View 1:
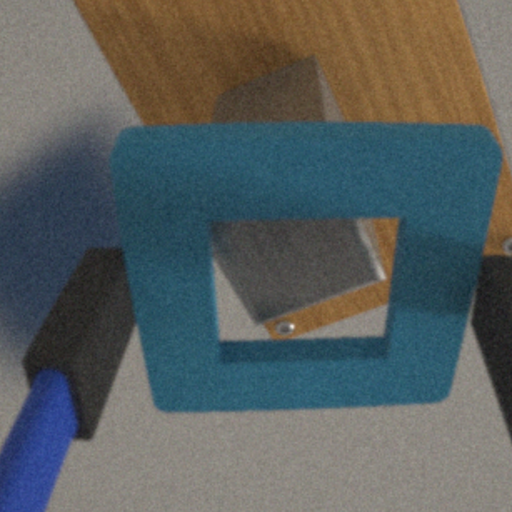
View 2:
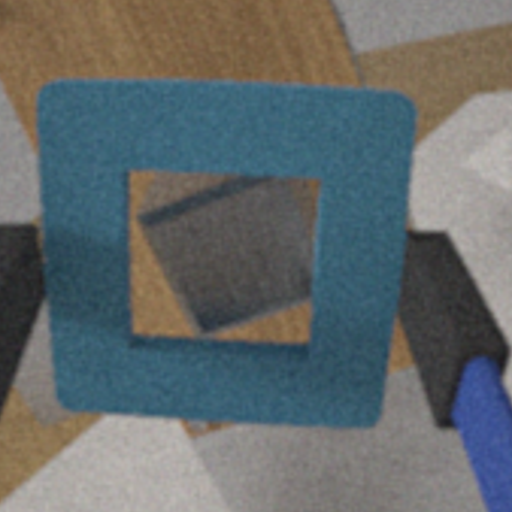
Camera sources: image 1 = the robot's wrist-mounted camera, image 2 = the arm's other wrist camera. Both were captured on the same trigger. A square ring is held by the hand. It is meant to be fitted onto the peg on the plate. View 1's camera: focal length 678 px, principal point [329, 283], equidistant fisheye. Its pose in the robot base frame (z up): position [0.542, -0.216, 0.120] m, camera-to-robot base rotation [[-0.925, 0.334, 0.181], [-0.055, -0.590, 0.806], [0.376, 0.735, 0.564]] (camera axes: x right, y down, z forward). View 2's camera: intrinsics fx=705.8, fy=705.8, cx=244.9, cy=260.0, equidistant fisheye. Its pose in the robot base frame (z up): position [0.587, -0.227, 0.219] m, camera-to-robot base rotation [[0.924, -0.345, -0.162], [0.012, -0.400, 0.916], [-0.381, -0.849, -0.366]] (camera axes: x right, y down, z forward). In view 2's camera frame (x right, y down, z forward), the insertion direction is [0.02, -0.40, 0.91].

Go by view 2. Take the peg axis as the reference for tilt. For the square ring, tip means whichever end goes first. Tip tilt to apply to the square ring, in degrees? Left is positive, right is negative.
+2°
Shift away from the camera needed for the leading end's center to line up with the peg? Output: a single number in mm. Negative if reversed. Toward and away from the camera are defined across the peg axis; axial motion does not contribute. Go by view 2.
1.8
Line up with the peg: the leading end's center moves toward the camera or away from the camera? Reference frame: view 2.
Away
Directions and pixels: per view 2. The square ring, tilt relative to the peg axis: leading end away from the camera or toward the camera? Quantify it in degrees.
Away, 3°
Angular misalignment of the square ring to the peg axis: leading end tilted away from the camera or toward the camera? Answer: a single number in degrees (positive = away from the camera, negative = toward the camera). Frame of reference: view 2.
3
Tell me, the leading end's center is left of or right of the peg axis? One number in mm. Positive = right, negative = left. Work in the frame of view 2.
-2.2
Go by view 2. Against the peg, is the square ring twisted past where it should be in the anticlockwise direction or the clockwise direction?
clockwise
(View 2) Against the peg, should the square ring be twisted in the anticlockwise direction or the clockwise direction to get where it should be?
anticlockwise
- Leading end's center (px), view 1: [303, 274]
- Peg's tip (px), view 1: [291, 255]
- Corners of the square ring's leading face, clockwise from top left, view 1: [114, 126], [494, 124], [441, 380], [157, 390]
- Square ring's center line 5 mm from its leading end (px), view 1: [305, 293]
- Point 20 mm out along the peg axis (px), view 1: [294, 334]
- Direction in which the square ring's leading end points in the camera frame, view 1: [-0.09, -0.63, 0.77]
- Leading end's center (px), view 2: [221, 255]
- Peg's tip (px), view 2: [234, 261]
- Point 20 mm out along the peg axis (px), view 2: [229, 320]
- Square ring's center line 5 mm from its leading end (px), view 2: [219, 267]
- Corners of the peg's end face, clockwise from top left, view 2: [148, 227], [271, 180], [318, 293], [202, 334]
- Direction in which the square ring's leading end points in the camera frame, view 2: [0.05, -0.35, 0.94]
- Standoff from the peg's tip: 2.5 mm
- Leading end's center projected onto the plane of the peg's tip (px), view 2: [222, 249]
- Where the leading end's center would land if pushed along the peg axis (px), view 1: [303, 265]
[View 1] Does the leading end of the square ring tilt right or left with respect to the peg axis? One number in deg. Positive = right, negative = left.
-1
